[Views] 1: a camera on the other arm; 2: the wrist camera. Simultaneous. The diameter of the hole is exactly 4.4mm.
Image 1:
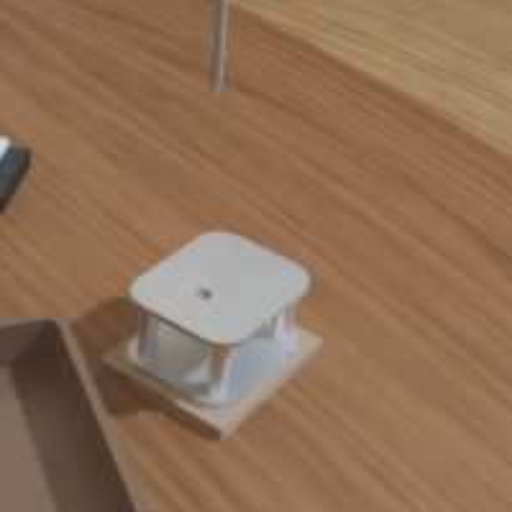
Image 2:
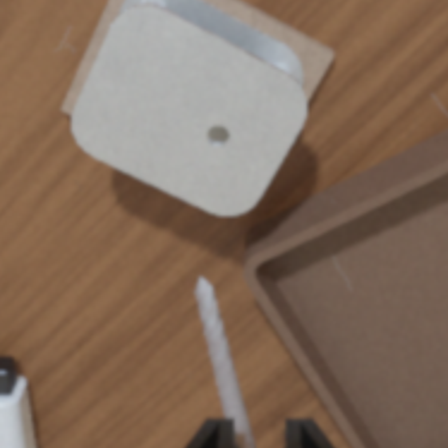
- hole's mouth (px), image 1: (203, 294)
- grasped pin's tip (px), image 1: (214, 97)
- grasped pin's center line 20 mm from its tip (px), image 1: (219, 17)
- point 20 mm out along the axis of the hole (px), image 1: (211, 223)
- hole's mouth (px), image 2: (218, 136)
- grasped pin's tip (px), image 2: (200, 278)
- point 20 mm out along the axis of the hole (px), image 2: (213, 178)
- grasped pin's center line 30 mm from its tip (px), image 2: (233, 404)
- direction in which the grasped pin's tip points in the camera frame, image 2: [-0.18, -0.50, 0.84]
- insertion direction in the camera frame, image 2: [0.00, -0.51, 0.86]
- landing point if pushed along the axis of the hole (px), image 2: (215, 146)
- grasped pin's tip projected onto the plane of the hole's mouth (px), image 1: (195, 291)
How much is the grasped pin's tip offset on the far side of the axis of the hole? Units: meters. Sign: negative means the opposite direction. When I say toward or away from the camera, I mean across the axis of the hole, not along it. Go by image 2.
0.0021
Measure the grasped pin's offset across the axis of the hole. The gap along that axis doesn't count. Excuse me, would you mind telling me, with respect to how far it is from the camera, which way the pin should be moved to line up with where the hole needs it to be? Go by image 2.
Nearer the camera
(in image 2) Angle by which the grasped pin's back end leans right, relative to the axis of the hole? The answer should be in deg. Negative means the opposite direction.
10
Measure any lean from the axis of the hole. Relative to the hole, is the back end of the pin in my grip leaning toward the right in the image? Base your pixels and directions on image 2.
Yes
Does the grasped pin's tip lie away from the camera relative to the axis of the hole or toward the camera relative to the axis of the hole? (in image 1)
away
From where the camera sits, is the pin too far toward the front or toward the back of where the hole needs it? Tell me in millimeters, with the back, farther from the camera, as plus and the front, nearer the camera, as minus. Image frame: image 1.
+0.7 mm
